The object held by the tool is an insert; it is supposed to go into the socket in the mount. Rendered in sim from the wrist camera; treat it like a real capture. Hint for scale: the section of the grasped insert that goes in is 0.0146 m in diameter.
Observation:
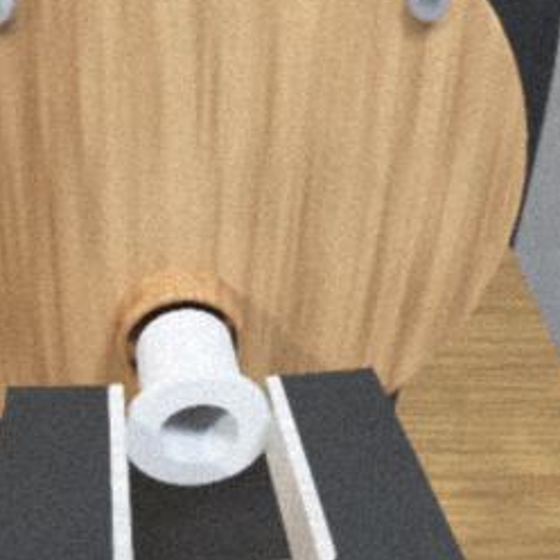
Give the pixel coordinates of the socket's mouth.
x=182, y=346

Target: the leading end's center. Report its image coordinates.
x=184, y=349

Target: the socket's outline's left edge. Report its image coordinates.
x=125, y=355

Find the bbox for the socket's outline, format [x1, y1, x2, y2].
[125, 300, 238, 387]

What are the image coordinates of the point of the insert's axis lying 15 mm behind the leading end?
x=195, y=414

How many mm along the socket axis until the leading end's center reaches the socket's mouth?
3 mm

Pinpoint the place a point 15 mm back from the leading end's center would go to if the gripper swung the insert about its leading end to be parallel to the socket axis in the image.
x=194, y=419

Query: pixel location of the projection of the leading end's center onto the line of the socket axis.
x=183, y=357

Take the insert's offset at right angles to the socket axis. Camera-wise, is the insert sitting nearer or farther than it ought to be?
nearer

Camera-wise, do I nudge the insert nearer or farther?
farther

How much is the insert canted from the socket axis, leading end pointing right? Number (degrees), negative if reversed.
-1

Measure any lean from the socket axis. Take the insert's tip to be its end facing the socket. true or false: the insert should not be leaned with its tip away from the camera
true
